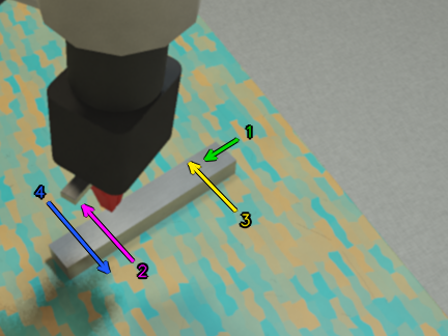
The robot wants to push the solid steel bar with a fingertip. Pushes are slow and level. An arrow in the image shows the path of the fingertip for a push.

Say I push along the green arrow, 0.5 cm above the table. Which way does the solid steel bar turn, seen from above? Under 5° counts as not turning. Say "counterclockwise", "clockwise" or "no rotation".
no rotation
